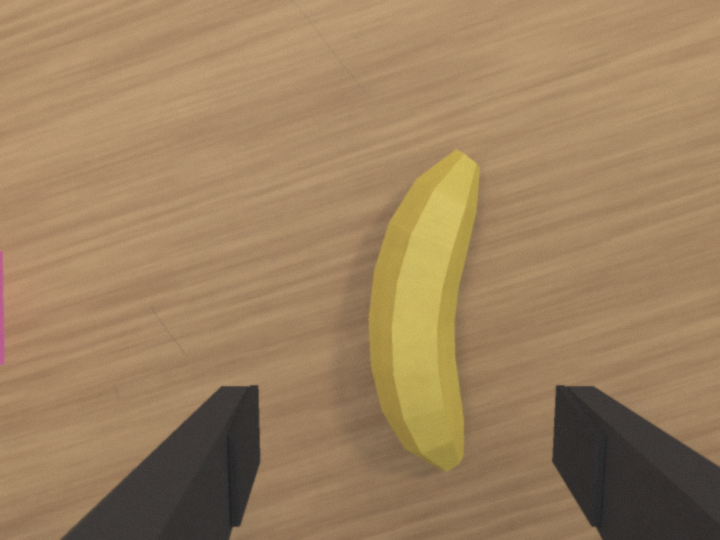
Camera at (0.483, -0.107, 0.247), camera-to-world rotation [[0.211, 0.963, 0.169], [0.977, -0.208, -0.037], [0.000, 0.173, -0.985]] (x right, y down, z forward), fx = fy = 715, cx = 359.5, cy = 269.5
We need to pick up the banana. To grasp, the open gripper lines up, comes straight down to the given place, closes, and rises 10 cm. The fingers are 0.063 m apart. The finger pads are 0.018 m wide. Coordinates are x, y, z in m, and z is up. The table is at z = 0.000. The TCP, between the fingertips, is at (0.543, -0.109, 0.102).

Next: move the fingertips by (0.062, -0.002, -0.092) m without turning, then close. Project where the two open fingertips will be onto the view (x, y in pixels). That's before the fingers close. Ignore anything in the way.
(330, 487) and (506, 487)

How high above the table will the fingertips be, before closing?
0.010 m

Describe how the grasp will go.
It slips out as the fingers close.
